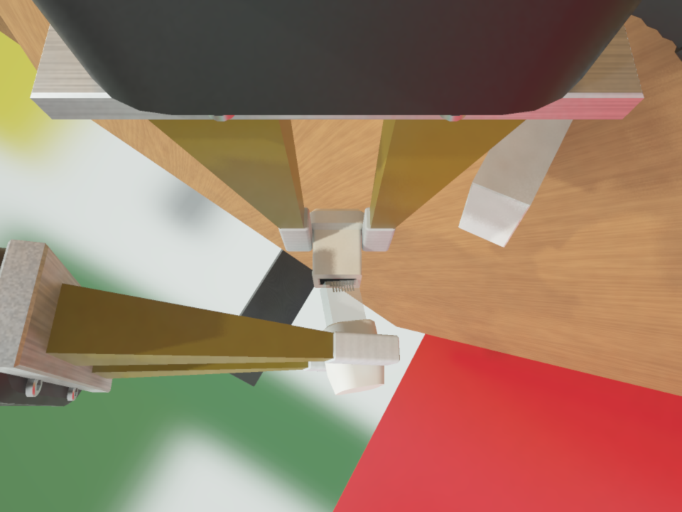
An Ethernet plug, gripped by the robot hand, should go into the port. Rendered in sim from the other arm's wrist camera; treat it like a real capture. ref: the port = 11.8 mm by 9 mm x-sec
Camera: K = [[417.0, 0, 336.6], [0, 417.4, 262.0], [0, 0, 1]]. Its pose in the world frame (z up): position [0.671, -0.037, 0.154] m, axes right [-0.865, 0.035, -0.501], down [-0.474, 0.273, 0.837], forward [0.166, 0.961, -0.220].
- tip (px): (338, 284)
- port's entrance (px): (337, 281)
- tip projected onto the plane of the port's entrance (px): (338, 280)
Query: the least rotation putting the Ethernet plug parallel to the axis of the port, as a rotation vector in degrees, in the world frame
[-3, 11, -1]
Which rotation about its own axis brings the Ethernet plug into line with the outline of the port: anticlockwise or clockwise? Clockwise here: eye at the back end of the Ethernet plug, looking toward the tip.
anticlockwise
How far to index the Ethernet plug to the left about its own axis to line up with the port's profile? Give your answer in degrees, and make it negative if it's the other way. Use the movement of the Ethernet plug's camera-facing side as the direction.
19
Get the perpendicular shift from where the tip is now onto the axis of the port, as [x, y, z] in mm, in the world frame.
[0.4, 1.6, 0.4]
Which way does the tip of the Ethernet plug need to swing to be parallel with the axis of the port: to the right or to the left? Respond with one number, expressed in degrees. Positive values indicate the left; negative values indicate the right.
-11
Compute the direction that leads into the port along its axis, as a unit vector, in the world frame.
[0.50, 0.07, -0.86]
